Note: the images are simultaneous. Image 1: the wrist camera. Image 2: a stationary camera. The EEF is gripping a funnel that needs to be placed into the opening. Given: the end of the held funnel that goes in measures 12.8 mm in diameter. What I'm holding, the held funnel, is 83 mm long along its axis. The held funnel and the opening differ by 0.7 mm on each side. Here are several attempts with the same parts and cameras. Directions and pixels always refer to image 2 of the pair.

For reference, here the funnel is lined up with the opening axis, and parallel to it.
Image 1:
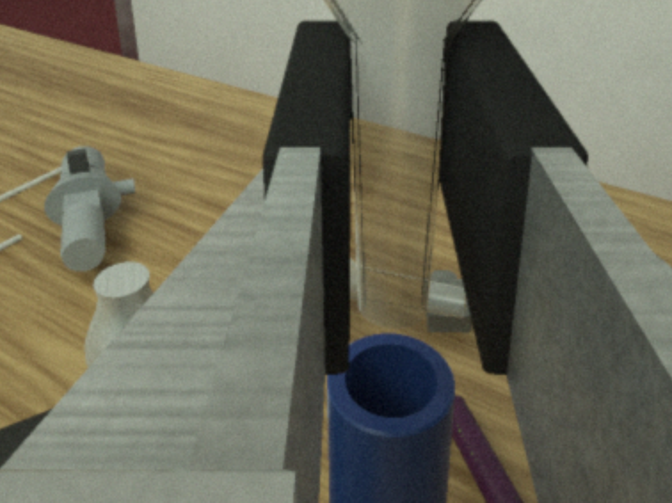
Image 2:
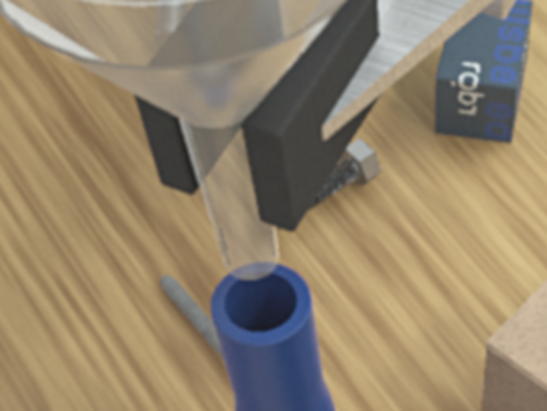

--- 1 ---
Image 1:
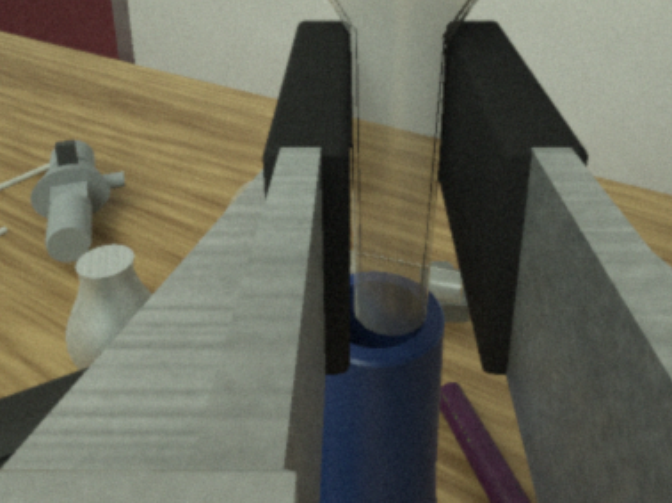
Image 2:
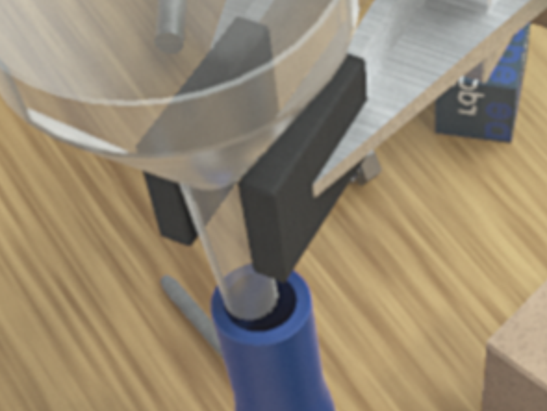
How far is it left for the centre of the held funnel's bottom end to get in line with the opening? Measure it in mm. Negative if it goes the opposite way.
-1.7
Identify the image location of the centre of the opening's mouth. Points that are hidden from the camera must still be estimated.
(260, 301)
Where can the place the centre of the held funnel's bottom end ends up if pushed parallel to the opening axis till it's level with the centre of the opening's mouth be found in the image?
(251, 298)

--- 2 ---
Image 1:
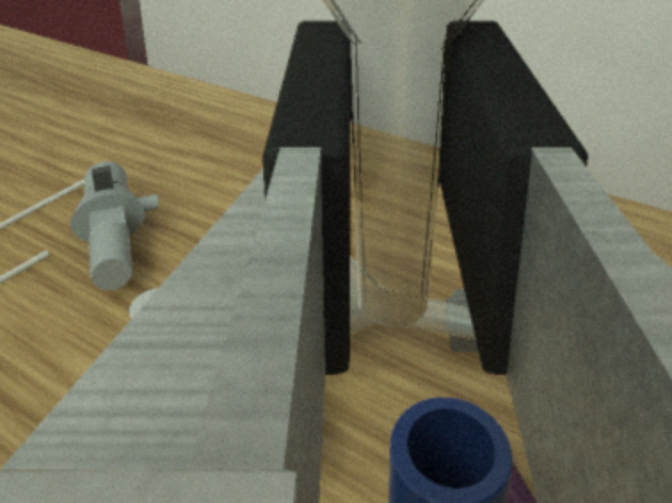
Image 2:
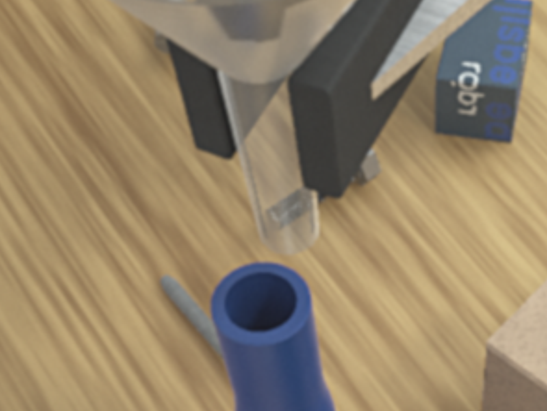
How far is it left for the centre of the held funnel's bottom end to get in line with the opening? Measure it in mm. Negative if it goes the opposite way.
7.5
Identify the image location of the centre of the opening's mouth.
(260, 301)
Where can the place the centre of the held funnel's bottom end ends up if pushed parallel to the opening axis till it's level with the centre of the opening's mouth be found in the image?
(304, 323)
